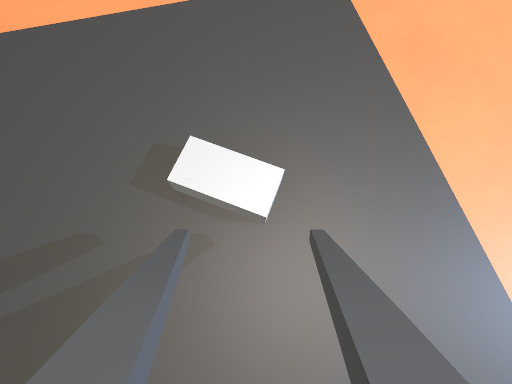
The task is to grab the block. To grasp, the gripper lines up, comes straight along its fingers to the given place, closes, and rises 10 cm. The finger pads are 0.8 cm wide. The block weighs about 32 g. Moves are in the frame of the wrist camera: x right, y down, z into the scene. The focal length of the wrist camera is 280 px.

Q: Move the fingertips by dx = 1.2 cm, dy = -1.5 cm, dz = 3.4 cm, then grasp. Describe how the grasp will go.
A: A finger hits the block on the way in.

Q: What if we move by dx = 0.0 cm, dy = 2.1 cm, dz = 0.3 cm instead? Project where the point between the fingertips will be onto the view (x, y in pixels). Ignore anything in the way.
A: (249, 275)

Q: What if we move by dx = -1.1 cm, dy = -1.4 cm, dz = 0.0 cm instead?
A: (227, 205)
